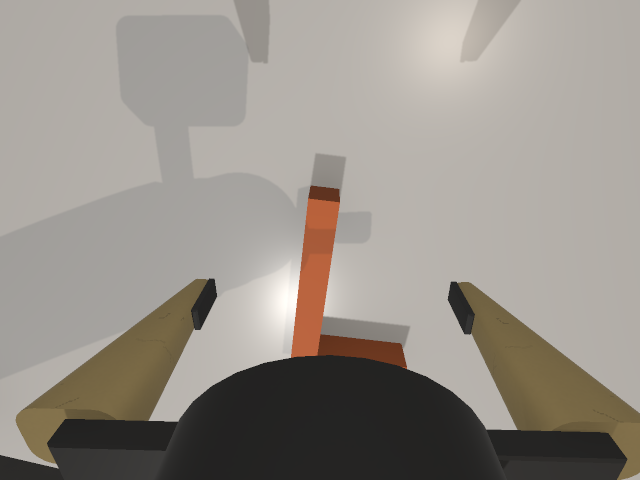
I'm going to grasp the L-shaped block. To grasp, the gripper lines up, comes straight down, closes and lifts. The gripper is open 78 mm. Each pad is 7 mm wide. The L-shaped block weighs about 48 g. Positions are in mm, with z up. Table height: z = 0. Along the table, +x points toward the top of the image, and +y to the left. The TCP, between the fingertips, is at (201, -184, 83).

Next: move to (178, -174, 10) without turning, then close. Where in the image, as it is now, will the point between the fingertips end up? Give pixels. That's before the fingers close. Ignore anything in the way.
(311, 249)

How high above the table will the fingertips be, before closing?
10 mm

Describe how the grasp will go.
It's held firmly, and lifts cleanly.
